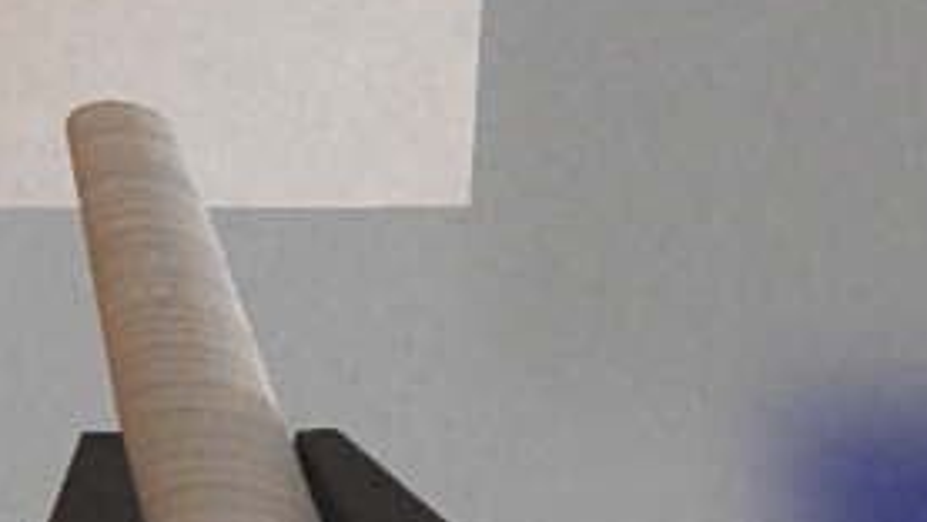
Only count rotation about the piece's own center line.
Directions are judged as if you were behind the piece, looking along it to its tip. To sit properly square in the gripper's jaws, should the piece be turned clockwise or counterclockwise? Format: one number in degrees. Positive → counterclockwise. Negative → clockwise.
14
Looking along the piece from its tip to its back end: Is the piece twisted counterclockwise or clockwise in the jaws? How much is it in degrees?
counterclockwise, 14°
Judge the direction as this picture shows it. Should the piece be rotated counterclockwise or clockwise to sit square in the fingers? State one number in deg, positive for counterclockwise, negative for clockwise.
14
